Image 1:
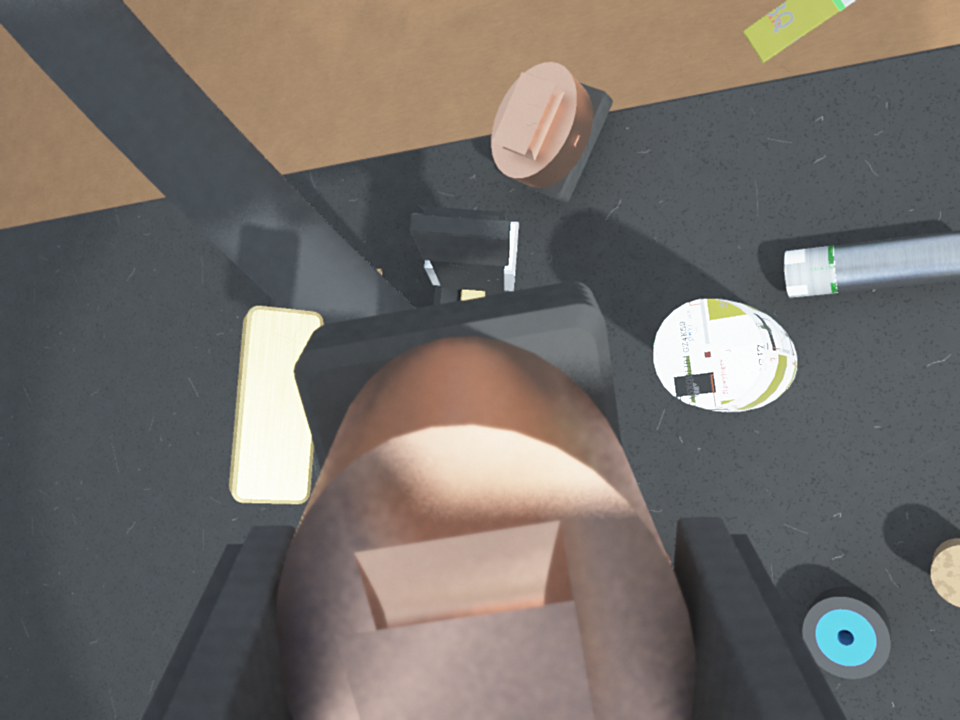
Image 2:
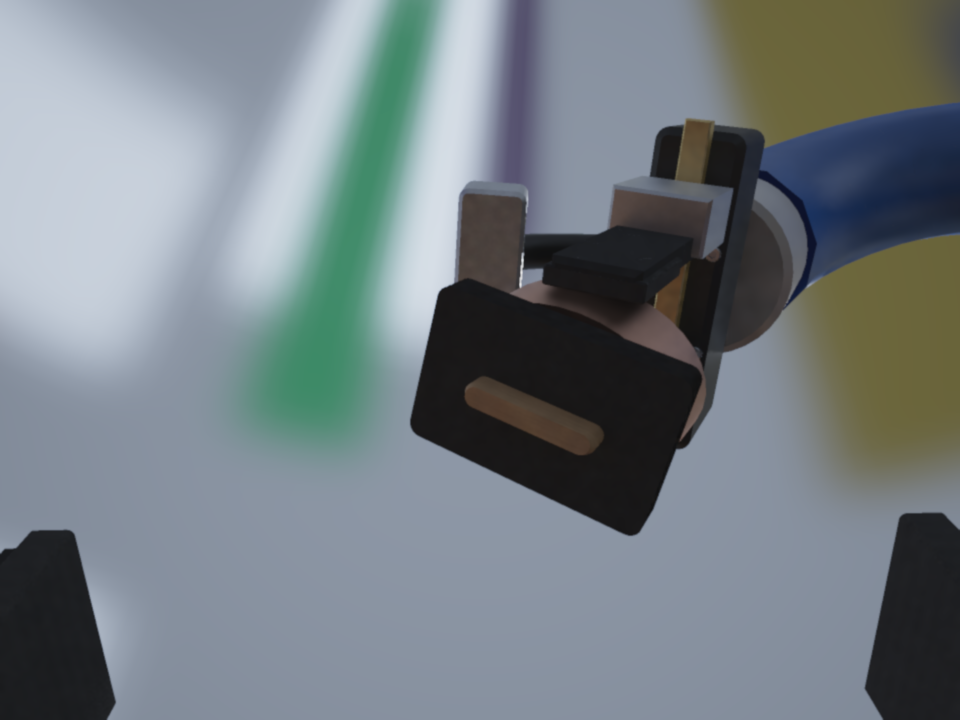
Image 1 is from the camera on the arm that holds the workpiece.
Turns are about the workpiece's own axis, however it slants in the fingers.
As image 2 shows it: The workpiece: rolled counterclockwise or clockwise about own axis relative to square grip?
clockwise
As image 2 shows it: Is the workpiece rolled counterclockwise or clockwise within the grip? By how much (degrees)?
9° clockwise
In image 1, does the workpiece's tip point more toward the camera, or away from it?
away
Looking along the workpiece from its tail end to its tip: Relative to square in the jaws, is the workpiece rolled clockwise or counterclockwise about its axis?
counterclockwise
